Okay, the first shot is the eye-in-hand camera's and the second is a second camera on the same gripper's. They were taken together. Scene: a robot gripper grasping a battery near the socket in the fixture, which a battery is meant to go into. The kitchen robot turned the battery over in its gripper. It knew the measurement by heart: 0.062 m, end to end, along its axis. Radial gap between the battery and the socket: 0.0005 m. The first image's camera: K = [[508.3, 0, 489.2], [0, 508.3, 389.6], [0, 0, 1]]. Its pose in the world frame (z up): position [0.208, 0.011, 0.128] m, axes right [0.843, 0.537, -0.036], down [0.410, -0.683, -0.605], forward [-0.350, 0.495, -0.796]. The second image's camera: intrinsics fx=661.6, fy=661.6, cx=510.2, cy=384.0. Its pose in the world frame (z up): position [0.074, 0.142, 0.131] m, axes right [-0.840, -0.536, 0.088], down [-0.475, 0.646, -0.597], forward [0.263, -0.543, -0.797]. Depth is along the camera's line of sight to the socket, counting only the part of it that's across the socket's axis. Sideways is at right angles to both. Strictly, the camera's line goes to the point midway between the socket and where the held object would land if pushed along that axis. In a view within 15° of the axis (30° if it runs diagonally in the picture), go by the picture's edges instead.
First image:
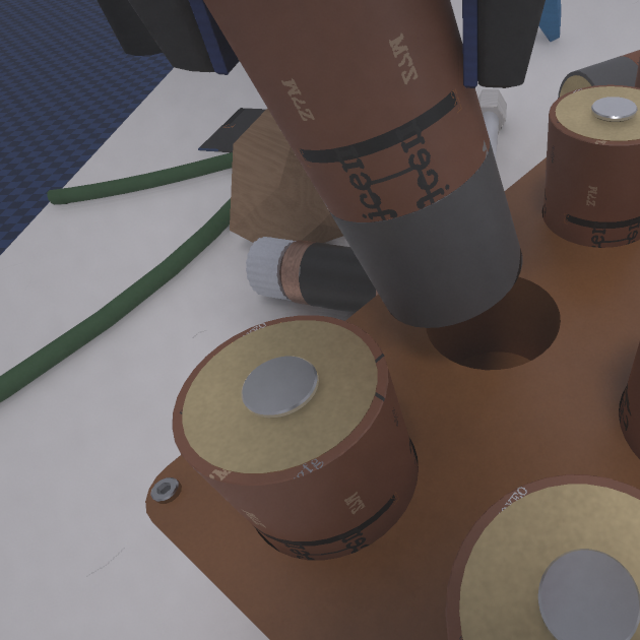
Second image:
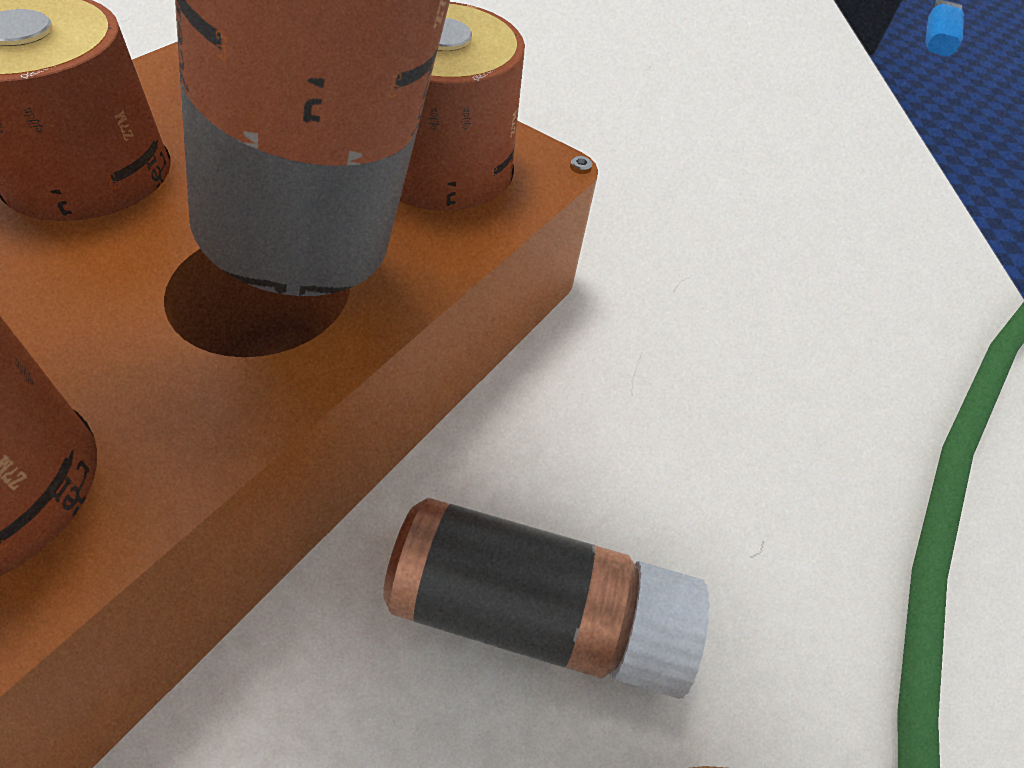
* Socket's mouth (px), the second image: (259, 288)
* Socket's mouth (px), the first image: (492, 318)
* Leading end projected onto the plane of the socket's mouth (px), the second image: (307, 286)
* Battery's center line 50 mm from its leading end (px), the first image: (344, 25)
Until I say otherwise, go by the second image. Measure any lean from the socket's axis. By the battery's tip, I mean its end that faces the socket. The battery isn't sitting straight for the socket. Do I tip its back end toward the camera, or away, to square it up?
Away
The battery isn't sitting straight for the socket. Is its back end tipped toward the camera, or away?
Toward
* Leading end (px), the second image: (293, 225)
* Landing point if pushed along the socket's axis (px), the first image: (457, 322)
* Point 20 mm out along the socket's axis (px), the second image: (233, 203)
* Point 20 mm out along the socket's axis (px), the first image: (489, 252)
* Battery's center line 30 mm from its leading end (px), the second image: (309, 67)
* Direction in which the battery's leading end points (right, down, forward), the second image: [-0.32, 0.56, 0.77]
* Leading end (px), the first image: (452, 275)
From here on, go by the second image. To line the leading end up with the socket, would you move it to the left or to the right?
Left
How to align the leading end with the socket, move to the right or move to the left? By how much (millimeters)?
Left, 9 mm
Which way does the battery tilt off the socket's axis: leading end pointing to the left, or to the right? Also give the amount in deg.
Left, 12.5 deg
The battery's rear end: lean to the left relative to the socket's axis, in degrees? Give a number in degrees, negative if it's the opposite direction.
-12.5
